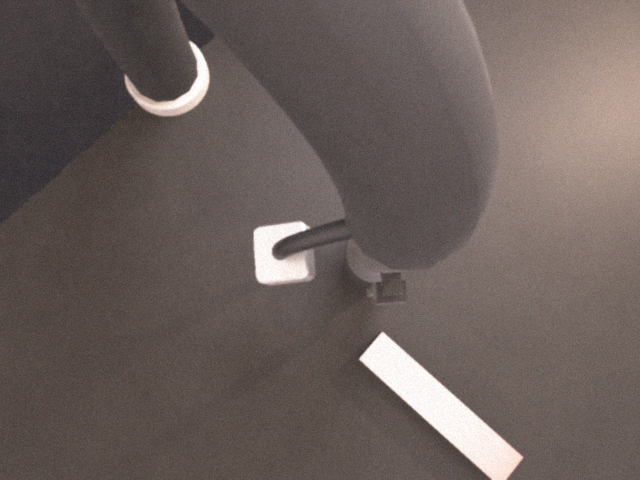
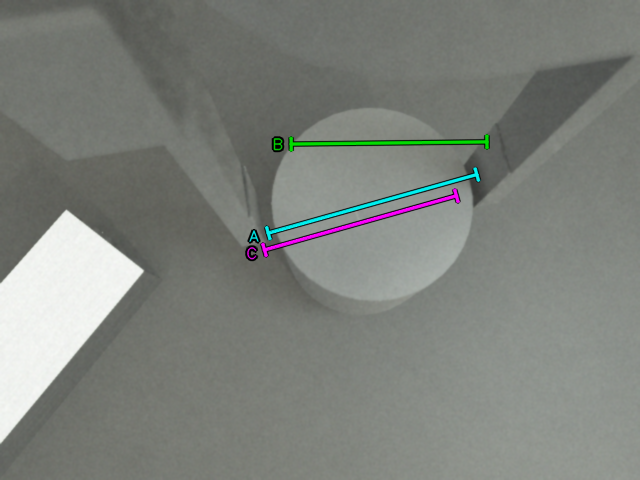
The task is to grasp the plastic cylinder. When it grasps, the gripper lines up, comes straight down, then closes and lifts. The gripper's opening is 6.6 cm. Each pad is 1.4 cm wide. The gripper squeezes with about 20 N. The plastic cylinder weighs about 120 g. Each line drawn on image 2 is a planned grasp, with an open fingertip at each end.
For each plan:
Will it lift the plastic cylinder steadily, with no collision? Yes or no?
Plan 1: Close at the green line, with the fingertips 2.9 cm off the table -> No
